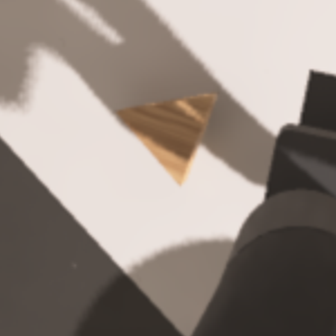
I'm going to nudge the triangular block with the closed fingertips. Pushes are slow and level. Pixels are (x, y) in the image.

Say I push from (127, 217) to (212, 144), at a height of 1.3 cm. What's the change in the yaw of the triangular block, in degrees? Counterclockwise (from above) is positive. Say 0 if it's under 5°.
70
